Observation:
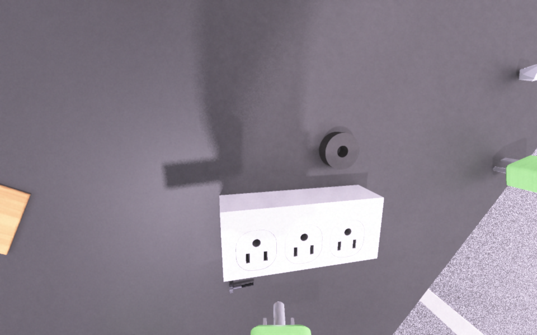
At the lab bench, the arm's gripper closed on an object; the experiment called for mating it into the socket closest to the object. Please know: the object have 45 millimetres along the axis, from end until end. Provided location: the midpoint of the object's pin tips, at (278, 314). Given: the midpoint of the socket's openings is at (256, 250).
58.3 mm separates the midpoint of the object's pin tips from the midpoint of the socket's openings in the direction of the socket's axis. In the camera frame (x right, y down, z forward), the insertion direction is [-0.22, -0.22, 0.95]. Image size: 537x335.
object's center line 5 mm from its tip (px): (279, 324)
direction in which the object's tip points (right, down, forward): [0.00, -0.33, 0.94]
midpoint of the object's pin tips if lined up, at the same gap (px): (277, 320)
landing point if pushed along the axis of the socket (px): (257, 246)
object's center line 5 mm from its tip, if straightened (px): (281, 323)
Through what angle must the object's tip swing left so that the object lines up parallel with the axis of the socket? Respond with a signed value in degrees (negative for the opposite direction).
14
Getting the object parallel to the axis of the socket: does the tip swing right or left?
left
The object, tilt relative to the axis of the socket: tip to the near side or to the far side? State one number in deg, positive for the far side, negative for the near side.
-3
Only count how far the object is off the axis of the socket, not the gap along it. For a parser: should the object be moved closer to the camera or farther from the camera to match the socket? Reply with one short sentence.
It should be moved farther from the camera.
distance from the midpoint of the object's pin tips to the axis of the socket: 3.5 mm
